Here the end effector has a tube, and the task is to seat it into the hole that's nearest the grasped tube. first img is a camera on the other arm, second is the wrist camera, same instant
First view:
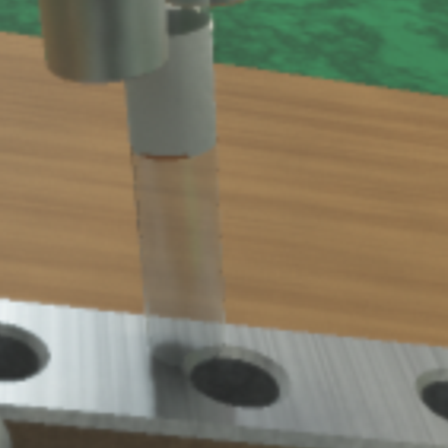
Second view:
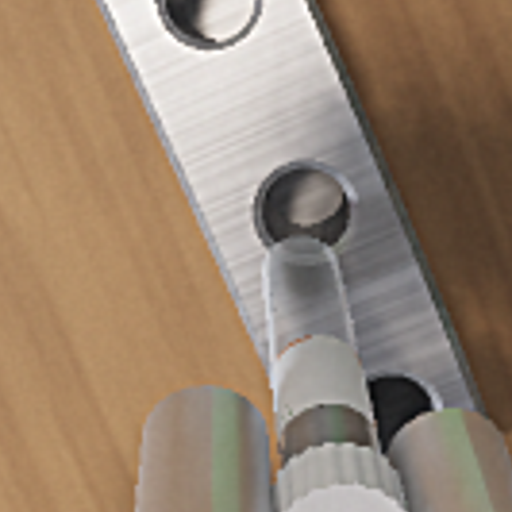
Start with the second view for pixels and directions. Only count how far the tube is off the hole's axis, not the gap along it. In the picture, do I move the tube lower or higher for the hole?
Move it higher in the picture.
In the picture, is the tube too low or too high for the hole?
It's too low in the picture.
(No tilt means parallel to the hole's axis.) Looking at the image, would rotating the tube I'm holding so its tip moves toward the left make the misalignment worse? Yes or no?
Yes
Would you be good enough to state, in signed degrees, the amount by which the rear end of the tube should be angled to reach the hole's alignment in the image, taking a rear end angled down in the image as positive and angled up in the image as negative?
-13.0°
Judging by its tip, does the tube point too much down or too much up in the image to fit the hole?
up
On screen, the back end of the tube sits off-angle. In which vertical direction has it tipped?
Down
